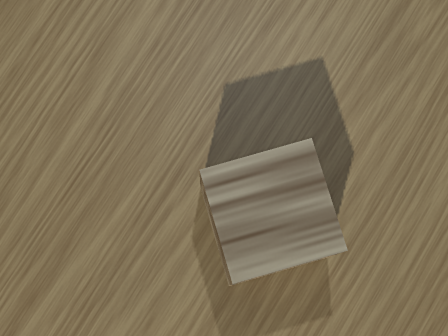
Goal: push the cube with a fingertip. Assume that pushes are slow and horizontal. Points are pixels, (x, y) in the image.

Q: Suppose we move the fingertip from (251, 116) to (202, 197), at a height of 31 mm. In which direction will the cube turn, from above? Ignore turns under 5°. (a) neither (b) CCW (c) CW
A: b
